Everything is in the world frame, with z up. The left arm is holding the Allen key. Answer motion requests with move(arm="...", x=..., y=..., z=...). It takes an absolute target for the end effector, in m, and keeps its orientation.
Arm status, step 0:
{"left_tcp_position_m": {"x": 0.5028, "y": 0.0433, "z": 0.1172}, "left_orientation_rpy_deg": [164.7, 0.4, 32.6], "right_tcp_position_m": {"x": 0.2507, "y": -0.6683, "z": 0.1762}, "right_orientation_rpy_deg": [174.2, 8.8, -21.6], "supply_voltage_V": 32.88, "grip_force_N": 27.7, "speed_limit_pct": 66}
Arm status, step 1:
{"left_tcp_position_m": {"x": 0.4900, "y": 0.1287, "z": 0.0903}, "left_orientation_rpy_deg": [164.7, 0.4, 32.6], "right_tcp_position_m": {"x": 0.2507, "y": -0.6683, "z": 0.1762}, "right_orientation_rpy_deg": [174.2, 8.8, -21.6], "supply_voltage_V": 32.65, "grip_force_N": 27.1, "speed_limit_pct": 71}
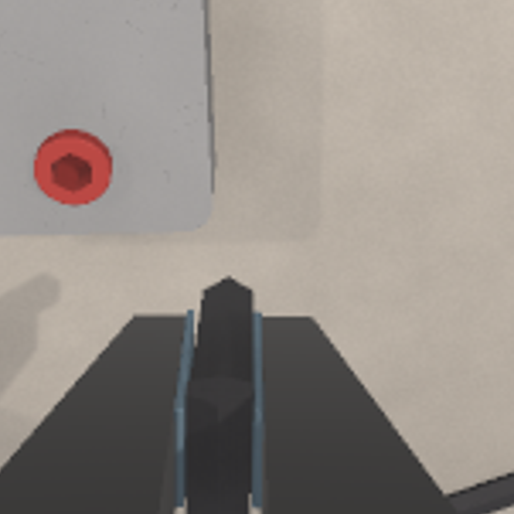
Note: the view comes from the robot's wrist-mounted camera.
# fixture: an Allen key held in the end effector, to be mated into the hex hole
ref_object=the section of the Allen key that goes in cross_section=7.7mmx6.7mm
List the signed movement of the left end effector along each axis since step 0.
{"x": -0.0128, "y": 0.0854, "z": -0.0269}
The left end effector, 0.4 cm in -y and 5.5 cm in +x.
move(arm="left", x=0.5450, y=0.1247, z=0.0903)
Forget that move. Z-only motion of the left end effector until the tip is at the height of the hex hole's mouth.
move(arm="left", x=0.4900, y=0.1287, z=0.0388)
